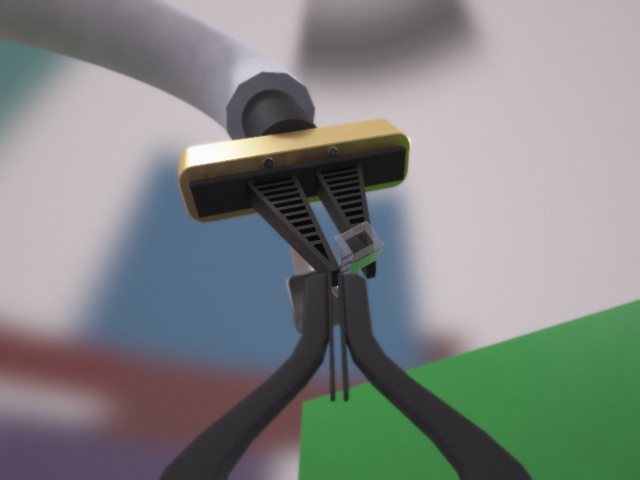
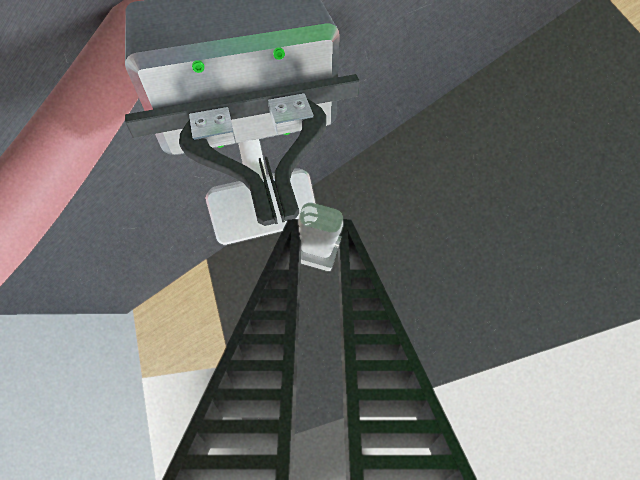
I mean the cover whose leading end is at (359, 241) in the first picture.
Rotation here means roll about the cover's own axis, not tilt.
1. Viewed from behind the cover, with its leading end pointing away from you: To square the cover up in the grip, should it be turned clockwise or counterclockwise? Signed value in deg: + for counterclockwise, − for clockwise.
16
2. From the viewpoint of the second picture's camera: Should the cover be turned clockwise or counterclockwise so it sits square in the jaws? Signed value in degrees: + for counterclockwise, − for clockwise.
16
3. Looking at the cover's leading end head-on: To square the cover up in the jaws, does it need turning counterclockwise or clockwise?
Clockwise
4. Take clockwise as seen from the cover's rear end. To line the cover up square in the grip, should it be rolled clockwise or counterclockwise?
Counterclockwise
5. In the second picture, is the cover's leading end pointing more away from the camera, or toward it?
Away
